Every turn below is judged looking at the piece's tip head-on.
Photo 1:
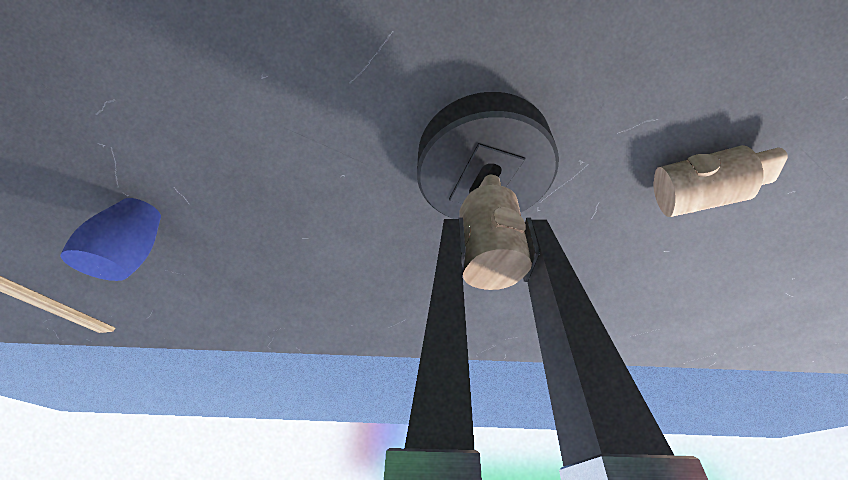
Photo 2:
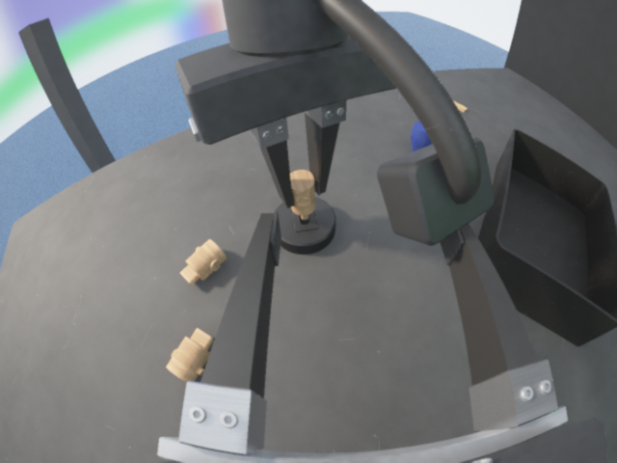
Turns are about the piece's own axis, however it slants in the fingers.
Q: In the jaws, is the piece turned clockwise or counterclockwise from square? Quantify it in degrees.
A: 19 degrees counterclockwise

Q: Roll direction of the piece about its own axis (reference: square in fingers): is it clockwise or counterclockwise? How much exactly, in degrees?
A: 19 degrees counterclockwise
